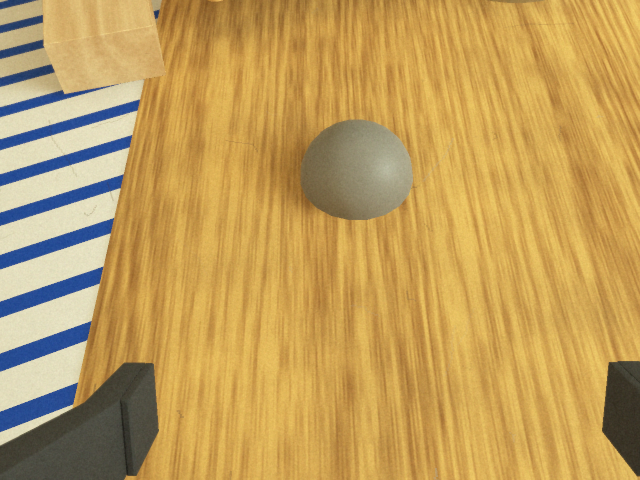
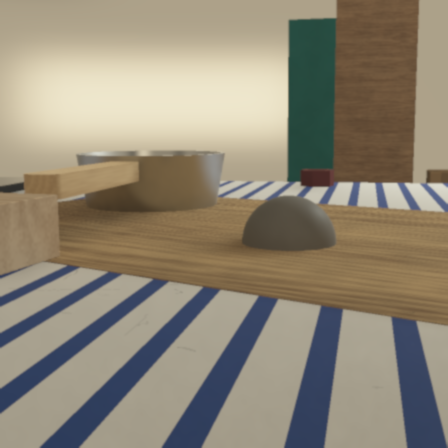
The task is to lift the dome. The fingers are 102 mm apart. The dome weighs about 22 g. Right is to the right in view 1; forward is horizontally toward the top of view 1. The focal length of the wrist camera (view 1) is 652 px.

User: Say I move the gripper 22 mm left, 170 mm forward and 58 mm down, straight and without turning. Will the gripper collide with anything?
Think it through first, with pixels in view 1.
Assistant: Path of the gripper's tip: (378, 396) to (302, 97)
Height above the table: 83 mm to 24 mm
Nothing is in the way.
Answer: No
